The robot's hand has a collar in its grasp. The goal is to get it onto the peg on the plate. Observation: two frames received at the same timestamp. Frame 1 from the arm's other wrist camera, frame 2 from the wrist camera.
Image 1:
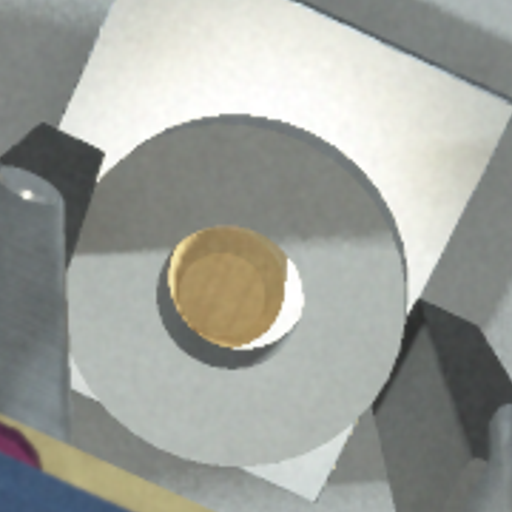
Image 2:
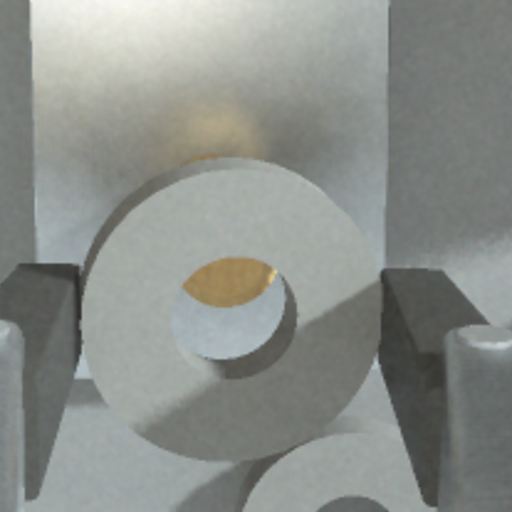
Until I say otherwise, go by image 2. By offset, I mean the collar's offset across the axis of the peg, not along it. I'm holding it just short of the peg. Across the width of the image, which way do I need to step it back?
To the right.
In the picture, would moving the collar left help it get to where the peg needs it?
No
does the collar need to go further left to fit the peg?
no
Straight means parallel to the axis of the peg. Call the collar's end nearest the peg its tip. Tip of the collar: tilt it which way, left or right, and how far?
5° to the right
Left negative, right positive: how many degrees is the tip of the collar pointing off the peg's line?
-5°
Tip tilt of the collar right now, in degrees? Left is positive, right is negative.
+5°
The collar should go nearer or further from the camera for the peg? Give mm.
Nearer, 3.0 mm.
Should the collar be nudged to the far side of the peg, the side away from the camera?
No
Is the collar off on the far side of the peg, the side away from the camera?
Yes
